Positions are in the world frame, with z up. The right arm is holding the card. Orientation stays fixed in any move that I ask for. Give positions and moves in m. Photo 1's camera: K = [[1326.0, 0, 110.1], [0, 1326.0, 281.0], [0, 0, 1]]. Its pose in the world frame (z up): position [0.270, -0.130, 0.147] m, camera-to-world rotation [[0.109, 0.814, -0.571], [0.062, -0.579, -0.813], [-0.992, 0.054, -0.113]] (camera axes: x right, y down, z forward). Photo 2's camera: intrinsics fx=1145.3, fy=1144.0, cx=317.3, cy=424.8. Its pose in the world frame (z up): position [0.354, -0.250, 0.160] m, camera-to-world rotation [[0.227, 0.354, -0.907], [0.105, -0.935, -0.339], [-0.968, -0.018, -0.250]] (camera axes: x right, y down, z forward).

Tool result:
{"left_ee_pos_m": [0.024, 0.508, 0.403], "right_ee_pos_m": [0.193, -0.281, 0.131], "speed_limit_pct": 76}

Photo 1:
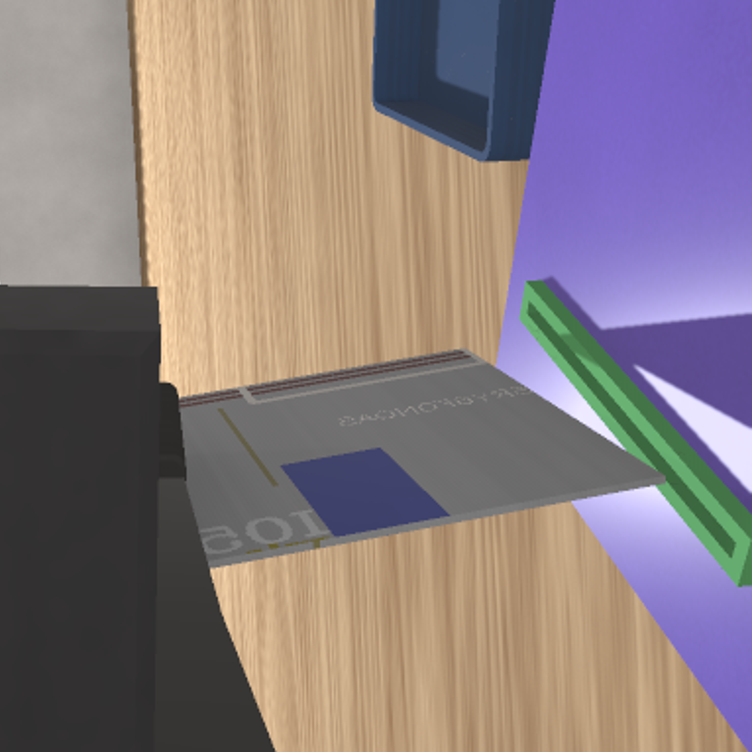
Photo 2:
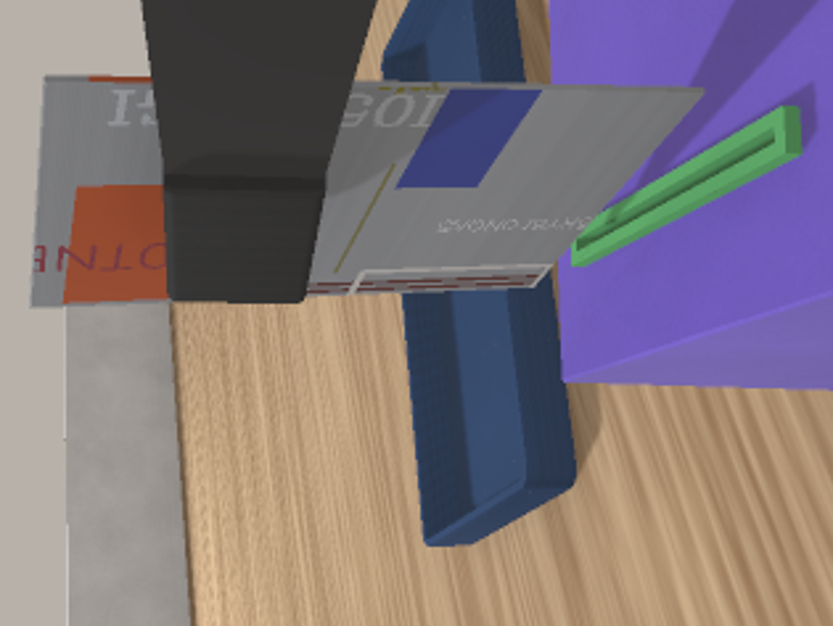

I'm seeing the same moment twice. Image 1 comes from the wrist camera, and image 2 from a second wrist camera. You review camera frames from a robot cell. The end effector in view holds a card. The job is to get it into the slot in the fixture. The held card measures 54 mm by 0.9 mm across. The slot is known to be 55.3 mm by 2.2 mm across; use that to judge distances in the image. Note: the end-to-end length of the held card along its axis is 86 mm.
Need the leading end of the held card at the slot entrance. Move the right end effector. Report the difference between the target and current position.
[0.002, 0.001, -0.007]
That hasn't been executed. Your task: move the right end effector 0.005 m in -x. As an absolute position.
[0.188, -0.281, 0.131]
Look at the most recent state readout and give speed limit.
76%
